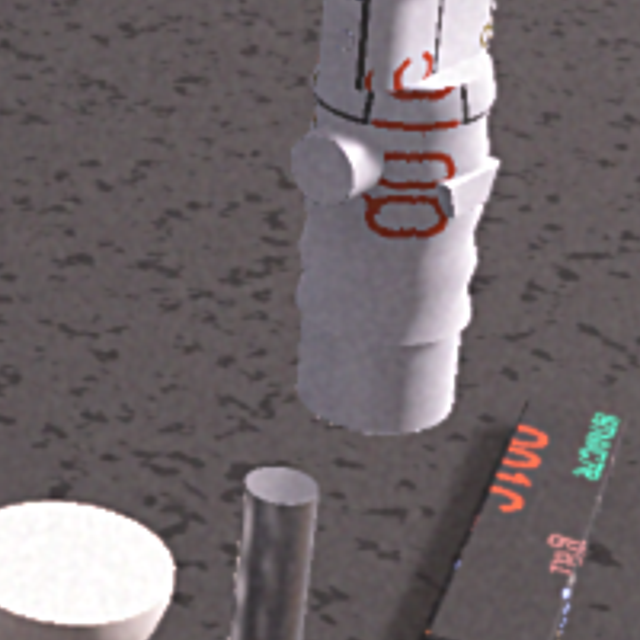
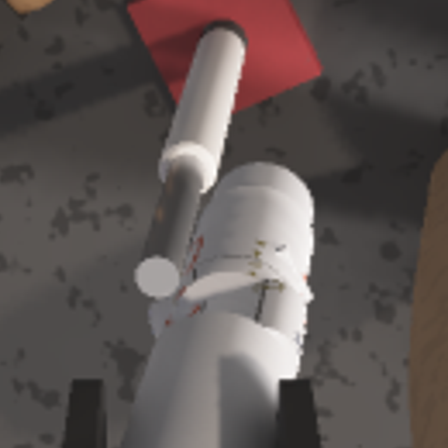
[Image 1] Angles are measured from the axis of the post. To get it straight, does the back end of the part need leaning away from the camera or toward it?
Away from the camera
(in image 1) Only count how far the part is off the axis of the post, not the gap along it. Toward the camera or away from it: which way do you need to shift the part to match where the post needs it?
Toward
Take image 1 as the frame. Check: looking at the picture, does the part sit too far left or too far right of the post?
Too far right
